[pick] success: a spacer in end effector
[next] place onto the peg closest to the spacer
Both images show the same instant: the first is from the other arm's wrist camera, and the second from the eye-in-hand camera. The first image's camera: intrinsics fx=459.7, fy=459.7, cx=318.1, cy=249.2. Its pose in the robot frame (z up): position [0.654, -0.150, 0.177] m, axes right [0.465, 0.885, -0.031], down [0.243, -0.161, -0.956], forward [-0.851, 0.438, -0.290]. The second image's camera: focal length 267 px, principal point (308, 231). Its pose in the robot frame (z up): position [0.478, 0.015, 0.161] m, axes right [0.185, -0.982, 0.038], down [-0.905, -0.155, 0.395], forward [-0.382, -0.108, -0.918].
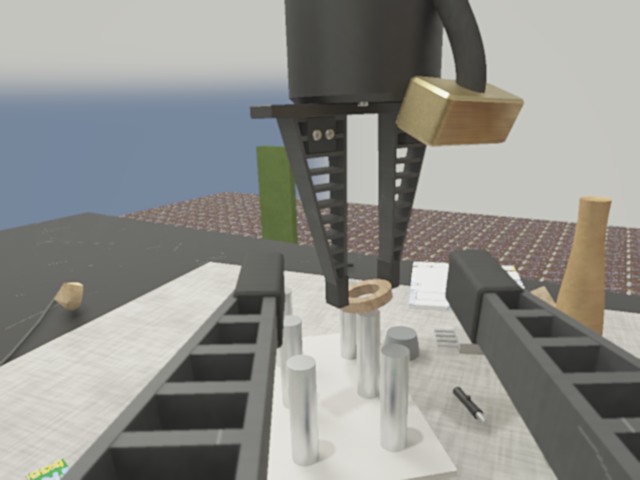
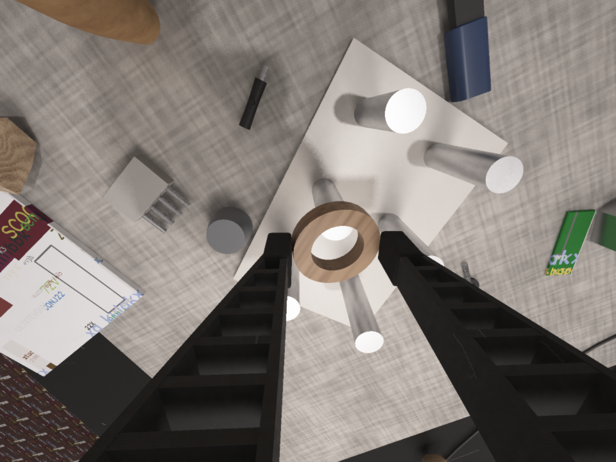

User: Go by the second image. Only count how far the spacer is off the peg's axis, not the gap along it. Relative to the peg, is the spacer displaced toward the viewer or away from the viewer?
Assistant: Away from the viewer
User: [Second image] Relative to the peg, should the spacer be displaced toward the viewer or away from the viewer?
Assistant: Toward the viewer
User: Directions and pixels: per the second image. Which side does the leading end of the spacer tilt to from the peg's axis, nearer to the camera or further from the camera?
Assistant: nearer
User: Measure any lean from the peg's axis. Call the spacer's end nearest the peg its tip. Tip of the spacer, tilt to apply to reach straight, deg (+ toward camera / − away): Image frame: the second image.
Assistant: -12°
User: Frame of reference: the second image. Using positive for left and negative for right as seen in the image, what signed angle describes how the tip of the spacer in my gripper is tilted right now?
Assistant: 5°
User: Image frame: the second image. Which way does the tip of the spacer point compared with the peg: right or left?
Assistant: Left
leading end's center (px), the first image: (365, 301)
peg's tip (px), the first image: (368, 312)
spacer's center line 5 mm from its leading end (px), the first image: (364, 293)
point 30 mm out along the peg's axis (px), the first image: (368, 265)
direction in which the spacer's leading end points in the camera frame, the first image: [0.26, 0.93, 0.25]
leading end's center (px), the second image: (333, 239)
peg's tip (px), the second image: (336, 224)
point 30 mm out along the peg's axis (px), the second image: (349, 260)
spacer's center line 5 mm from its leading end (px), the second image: (336, 246)
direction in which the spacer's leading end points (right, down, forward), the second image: [-0.19, -0.53, 0.82]
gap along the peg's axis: 5.3 mm
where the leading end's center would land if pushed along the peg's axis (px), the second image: (331, 233)
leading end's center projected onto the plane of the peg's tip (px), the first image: (365, 309)
